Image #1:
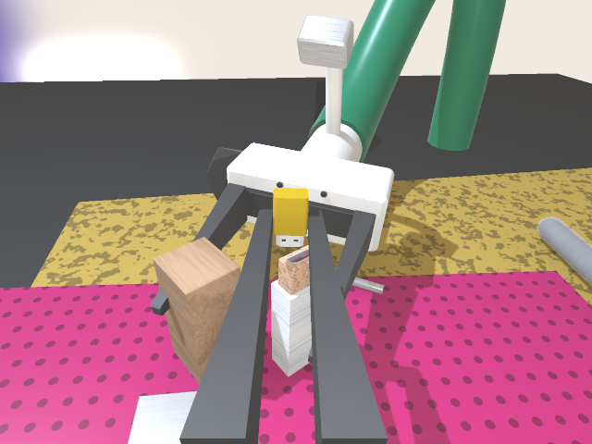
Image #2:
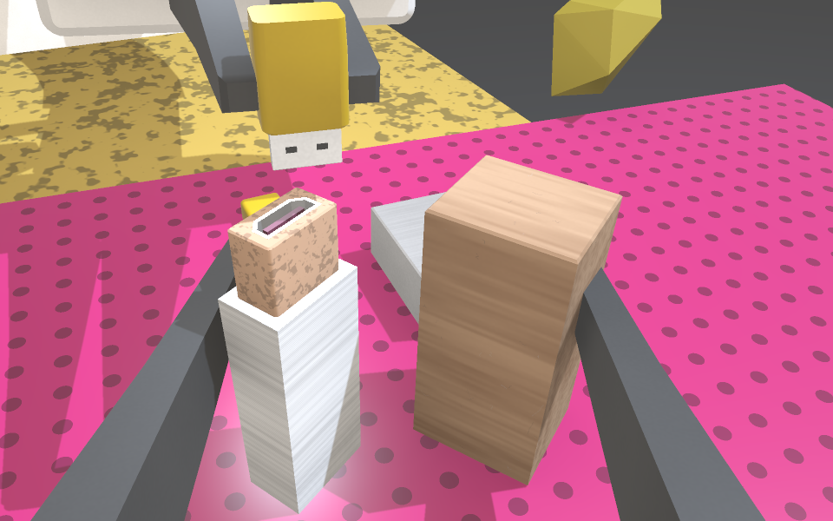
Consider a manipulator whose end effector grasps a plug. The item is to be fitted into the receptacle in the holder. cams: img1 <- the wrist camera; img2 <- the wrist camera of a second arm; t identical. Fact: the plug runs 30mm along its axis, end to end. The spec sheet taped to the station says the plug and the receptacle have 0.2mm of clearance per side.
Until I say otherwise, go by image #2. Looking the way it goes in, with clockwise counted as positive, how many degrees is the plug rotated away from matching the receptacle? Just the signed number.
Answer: +39
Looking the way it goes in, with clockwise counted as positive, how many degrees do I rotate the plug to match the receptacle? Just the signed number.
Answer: -39
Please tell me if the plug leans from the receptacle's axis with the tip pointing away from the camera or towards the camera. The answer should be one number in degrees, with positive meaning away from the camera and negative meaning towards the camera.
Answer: 0
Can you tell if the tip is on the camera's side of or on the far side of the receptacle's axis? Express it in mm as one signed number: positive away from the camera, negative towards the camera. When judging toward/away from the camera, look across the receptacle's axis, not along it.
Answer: 3.8
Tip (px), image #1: (289, 244)
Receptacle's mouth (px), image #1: (300, 256)
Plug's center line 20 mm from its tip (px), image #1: (290, 211)
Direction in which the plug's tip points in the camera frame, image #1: [-0.03, 0.84, 0.55]
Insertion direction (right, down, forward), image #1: [-0.03, 0.84, 0.55]
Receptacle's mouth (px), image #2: (283, 215)
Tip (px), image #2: (306, 161)
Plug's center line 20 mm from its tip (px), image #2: (299, 66)
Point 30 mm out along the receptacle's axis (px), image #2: (270, 76)
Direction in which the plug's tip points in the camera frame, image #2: [-0.04, 0.80, 0.60]
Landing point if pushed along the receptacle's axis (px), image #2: (309, 203)
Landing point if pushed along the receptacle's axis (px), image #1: (289, 260)
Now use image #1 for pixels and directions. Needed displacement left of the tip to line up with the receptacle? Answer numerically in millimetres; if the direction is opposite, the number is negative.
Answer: -5.8
